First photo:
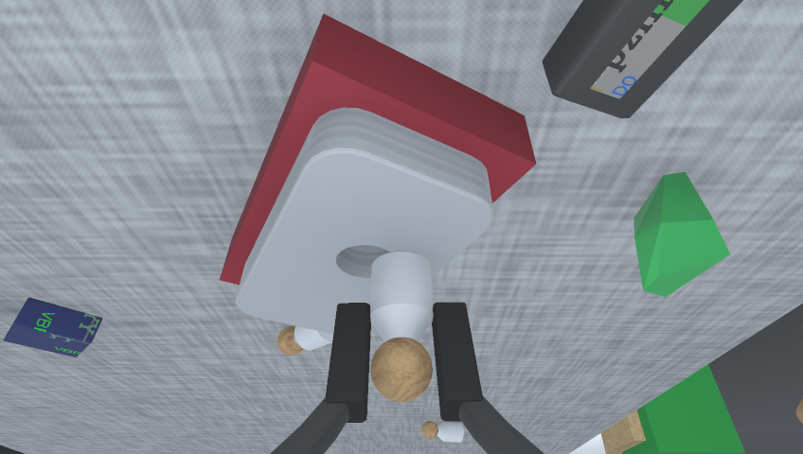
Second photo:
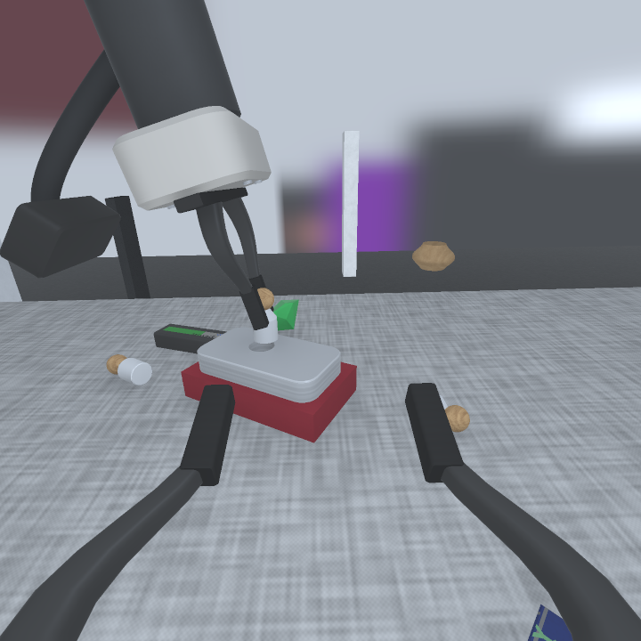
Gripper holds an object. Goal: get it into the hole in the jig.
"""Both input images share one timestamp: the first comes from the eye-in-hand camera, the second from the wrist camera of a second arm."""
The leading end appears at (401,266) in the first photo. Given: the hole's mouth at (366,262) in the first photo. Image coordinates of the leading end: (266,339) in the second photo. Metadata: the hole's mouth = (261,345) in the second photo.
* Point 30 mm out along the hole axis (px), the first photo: (359,370)
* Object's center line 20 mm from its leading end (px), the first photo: (401,334)
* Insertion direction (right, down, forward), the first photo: [0.01, -0.80, 0.60]
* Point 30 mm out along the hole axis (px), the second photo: (257,303)
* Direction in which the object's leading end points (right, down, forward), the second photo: [0.02, 0.93, 0.38]
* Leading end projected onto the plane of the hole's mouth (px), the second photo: (266,339)
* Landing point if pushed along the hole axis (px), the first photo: (401,265)

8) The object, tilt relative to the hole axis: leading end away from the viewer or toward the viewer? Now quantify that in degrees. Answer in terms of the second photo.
Toward, 1°

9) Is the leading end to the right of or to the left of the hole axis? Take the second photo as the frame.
Right

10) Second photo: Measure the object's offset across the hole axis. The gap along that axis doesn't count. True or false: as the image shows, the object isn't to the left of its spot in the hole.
True

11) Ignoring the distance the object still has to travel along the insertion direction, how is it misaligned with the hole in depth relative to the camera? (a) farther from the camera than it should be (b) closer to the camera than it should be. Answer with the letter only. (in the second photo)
a

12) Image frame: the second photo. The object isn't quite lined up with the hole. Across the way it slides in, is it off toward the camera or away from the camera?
away
